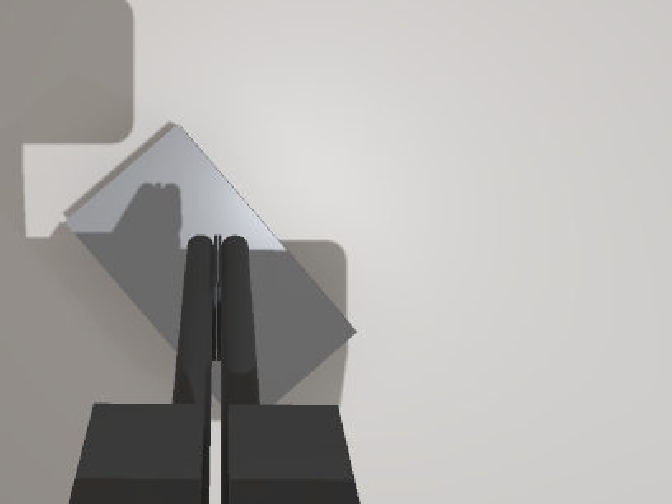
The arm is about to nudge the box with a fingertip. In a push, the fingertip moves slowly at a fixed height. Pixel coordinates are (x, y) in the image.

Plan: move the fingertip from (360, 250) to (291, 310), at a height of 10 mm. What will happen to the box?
It slides, and turns clockwise by about 20° (seen from above).
